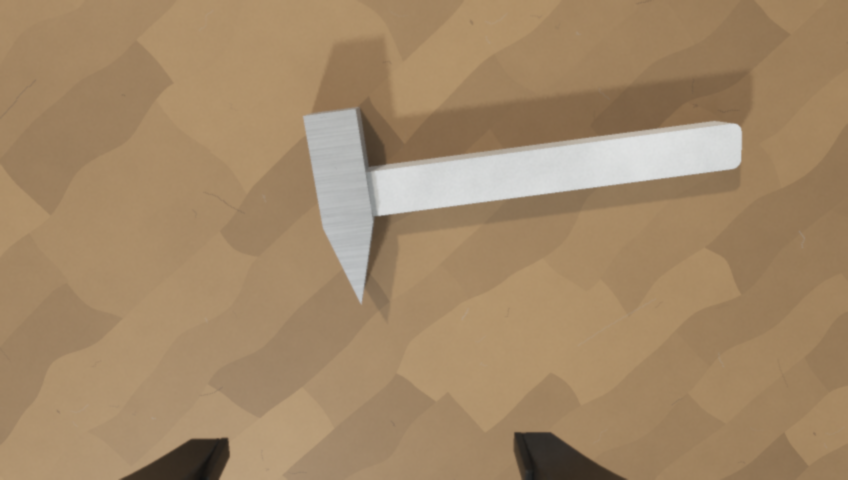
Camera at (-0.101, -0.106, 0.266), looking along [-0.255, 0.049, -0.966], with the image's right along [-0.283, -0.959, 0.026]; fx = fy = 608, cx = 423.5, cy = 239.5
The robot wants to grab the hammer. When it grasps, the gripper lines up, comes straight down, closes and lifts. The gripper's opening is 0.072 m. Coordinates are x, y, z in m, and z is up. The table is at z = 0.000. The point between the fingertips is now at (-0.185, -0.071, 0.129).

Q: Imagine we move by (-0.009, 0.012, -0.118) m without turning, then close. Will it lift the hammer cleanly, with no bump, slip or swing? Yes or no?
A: No
